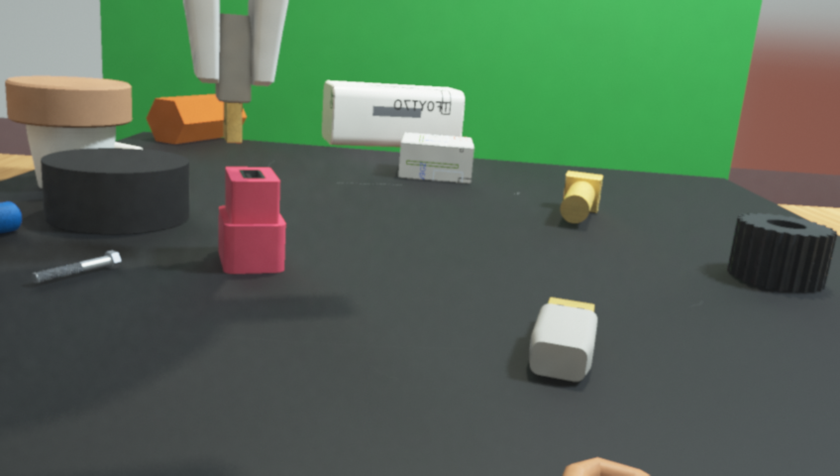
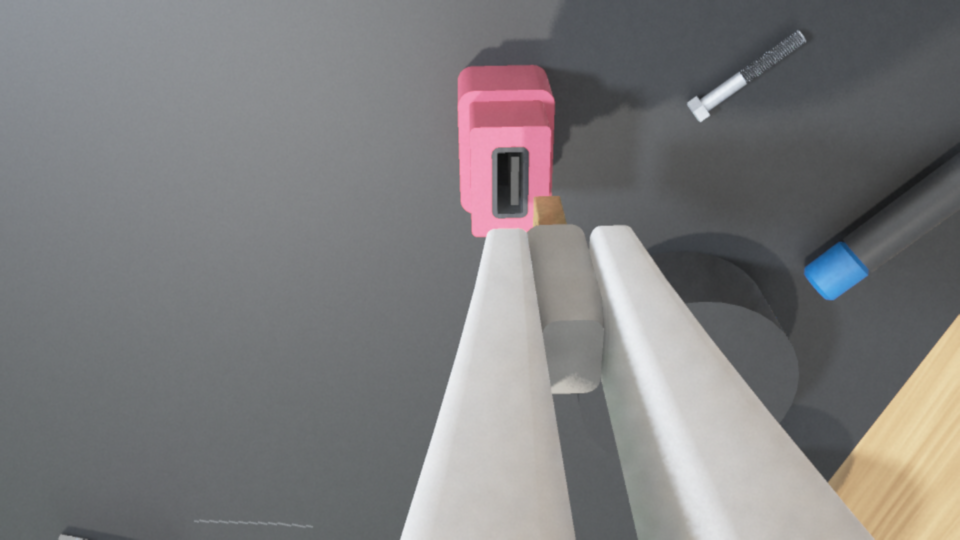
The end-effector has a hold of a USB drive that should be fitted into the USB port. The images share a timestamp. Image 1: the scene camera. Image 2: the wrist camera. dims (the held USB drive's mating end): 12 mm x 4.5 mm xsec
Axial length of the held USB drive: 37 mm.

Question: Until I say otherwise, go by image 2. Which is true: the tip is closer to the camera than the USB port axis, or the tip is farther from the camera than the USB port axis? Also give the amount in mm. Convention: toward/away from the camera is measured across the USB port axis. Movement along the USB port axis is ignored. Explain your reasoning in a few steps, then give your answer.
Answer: Image 2: tip at (545, 226), USB port at (510, 183)
Image 1: tip at (232, 139), USB port at (252, 174)
Let g be the gap along the axis, d the offset away from image 2's camera, and s the offset to the right in image 2
s ≈ 5.0 mm
In image 2 it looks 8.2 mm out along the axis: 0.44 g + 0.9 d - 0.03 s = 8.2
In image 1 it looks 10.1 mm out along the axis: 0.98 g + 0.19 d - 0.05 s = 10.1
Solving: g = 9.7 mm, d = 4.5 mm
So: farther, 4.5 mm
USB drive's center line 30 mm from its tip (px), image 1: (233, 38)
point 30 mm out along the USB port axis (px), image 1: (253, 74)
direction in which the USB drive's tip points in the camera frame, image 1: [-0.08, 0.96, 0.27]
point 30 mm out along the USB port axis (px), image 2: (521, 271)
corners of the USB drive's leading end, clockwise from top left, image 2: (533, 195), (560, 195), (557, 256), (532, 256)
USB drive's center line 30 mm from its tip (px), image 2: (566, 328)
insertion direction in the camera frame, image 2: [-0.03, -0.53, 0.85]
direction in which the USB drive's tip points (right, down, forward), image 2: [-0.03, -0.53, 0.85]
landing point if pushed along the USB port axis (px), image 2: (540, 200)
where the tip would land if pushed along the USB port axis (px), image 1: (232, 171)
